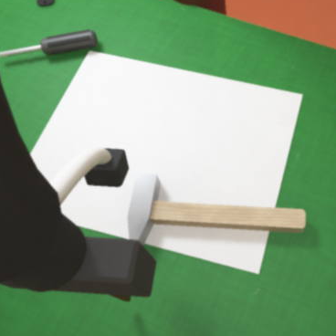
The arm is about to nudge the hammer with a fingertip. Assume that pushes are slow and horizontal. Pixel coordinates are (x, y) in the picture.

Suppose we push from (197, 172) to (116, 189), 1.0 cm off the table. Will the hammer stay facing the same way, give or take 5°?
No.
